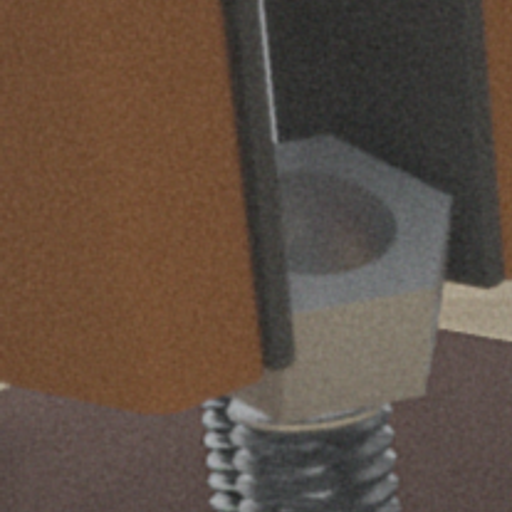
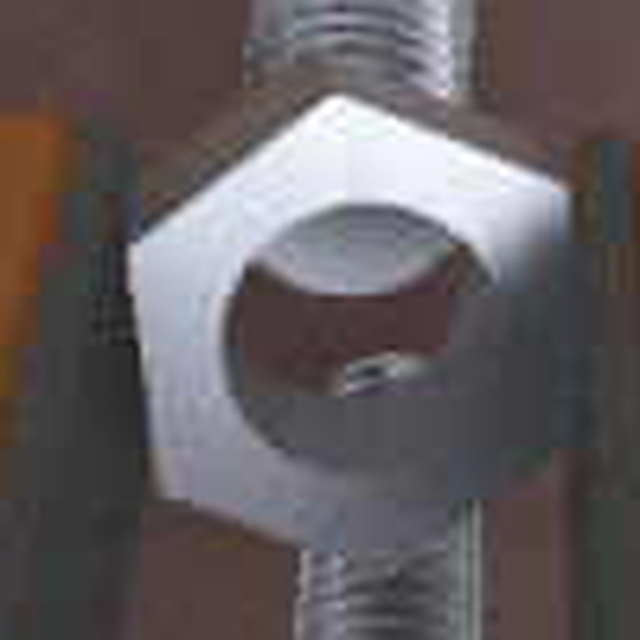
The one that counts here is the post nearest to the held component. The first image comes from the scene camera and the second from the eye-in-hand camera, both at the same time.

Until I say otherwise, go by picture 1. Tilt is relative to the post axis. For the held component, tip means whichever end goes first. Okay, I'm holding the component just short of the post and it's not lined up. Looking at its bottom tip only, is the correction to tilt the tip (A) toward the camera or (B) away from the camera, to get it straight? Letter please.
A

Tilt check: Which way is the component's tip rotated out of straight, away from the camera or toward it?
The tip is rotated 21.3° away from the camera.

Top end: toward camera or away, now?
toward

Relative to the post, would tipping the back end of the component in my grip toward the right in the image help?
No

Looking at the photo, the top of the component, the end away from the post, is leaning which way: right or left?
right
